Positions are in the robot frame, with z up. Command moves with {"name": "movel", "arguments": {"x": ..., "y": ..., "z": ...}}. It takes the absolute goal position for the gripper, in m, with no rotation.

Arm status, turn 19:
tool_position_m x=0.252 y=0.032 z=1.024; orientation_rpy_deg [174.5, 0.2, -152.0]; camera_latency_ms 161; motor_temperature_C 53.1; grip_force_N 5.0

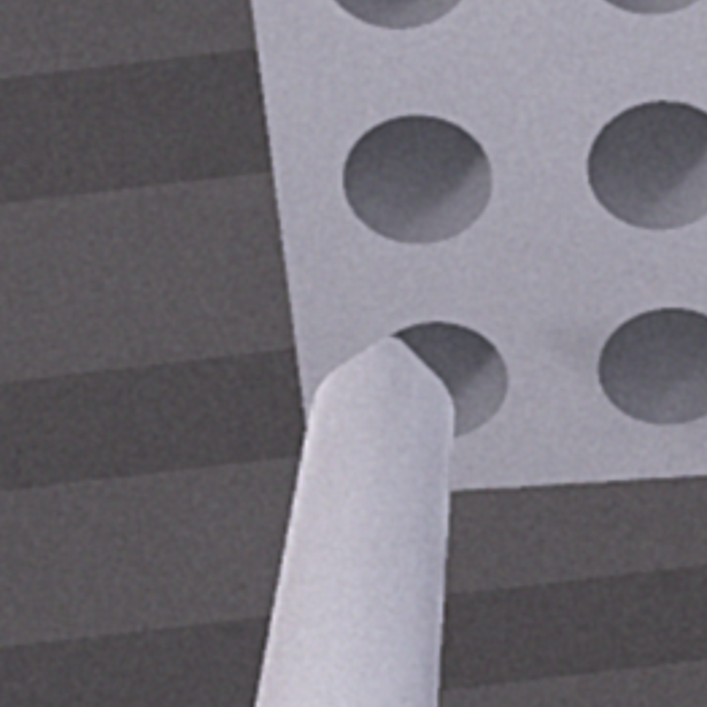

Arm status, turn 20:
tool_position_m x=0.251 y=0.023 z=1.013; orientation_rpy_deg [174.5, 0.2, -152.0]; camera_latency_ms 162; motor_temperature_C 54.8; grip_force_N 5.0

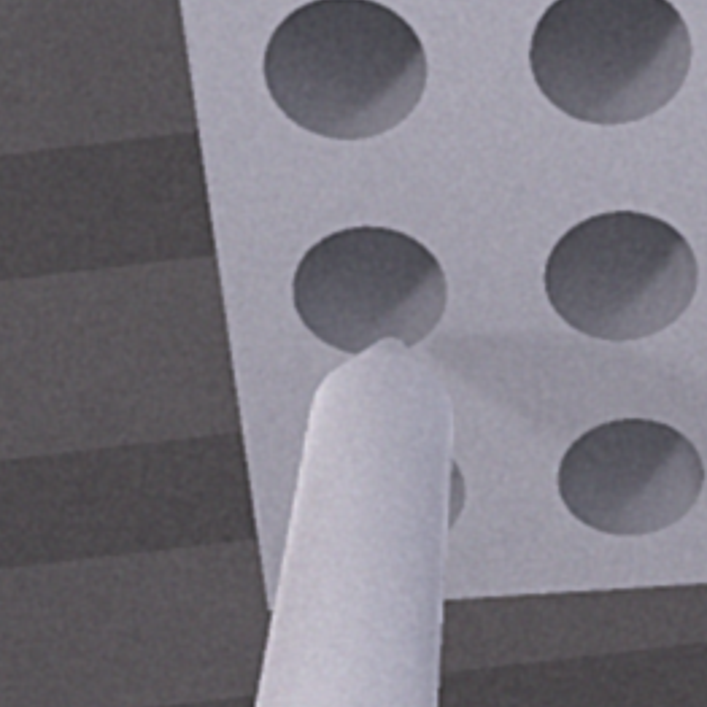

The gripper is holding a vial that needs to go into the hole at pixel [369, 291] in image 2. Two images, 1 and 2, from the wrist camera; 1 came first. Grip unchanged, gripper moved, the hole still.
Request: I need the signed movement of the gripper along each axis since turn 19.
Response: x=-0.001 y=-0.009 z=-0.011
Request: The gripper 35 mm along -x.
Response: {"name": "movel", "arguments": {"x": 0.216, "y": 0.023, "z": 1.013}}
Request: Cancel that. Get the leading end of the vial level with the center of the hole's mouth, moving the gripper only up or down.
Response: {"name": "movel", "arguments": {"x": 0.251, "y": 0.023, "z": 1.009}}
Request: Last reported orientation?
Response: [174.5, 0.2, -152.0]
